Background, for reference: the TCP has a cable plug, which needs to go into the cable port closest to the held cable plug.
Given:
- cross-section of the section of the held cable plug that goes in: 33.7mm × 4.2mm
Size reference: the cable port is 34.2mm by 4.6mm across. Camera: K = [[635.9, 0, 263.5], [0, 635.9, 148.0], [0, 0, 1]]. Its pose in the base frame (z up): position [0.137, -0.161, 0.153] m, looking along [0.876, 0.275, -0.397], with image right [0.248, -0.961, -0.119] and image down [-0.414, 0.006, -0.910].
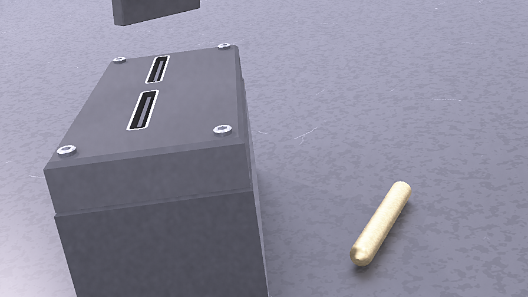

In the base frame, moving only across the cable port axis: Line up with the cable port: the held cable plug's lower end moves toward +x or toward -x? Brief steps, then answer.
Move to the right ≈ -10.1 mm, along [0.45, -0.89, 0.00]
Move further from the camera ≈ -1.9 mm, along [0.89, 0.45, 0.00]
x: -10.1 × 0.45 + -1.9 × 0.89 = -6.2 mm
Final answer: -x
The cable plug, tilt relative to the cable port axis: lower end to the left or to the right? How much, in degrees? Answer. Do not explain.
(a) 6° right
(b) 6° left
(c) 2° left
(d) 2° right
b
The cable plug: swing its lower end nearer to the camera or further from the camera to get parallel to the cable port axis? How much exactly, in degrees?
1° further
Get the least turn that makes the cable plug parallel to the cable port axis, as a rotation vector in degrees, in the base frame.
[-5, -3, 0]
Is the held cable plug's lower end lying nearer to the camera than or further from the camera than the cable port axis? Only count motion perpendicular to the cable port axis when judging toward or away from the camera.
Further
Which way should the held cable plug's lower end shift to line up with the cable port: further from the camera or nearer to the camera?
Nearer
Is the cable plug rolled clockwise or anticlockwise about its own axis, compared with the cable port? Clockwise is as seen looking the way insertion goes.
Clockwise
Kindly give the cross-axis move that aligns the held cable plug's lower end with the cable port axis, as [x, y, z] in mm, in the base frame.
[-6.2, 8.1, 0.0]
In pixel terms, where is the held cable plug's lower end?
(159, 16)
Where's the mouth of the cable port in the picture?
(143, 108)
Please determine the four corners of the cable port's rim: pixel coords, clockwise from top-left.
(143, 92), (156, 90), (144, 127), (128, 129)
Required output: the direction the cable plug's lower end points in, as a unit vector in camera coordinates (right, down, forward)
[0.02, 0.93, 0.37]
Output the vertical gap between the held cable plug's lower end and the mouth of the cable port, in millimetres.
27.0
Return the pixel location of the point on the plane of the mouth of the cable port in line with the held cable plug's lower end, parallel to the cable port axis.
(175, 100)
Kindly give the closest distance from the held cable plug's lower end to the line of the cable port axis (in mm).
10.3
